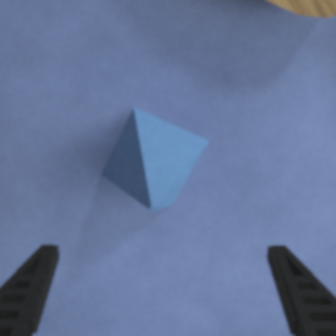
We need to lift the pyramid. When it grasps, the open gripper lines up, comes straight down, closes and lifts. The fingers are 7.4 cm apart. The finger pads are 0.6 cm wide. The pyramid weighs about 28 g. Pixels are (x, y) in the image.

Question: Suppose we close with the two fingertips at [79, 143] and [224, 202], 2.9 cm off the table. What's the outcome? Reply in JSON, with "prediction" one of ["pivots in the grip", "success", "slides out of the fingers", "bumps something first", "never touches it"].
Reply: {"prediction": "success"}
